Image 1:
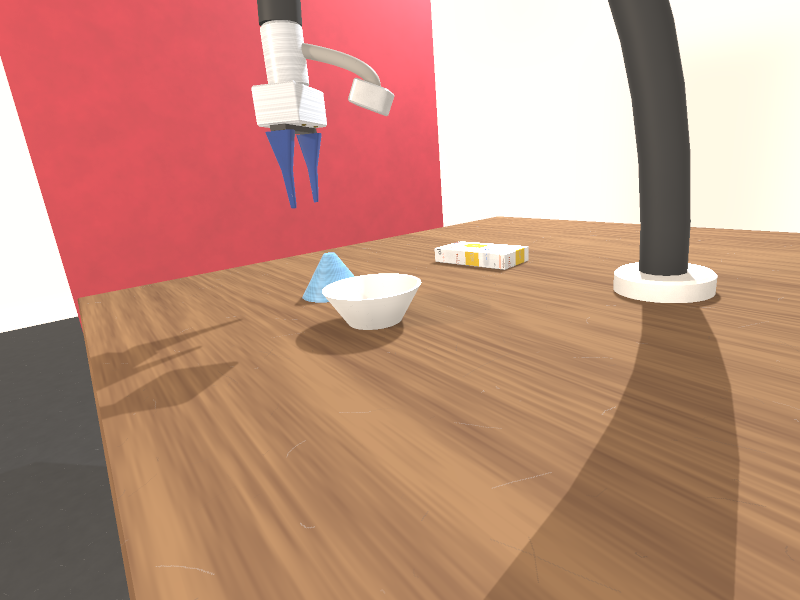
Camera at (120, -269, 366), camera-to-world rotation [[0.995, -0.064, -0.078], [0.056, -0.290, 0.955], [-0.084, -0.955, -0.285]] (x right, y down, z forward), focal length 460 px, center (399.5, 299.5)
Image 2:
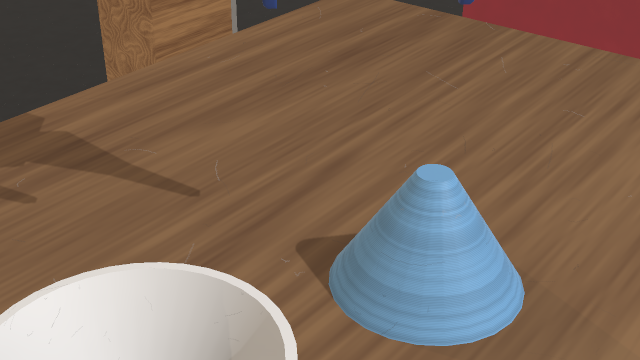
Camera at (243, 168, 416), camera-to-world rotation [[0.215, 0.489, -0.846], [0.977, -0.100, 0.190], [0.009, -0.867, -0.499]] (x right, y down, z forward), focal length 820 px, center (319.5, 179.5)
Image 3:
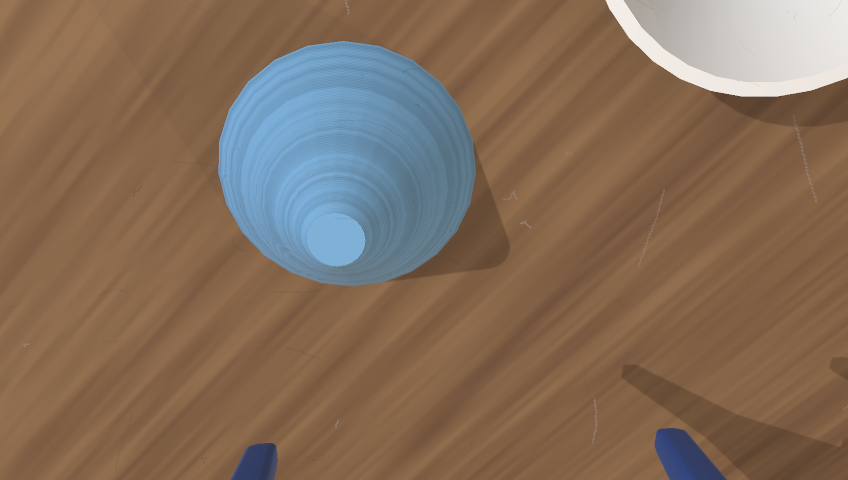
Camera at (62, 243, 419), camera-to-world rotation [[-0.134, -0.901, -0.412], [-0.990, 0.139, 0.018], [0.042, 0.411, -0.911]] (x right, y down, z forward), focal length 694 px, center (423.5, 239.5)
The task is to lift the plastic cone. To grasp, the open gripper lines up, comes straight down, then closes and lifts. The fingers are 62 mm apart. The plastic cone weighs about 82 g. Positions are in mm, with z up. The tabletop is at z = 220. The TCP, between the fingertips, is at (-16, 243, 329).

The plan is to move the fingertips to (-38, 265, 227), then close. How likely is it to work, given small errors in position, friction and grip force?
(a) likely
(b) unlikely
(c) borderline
b
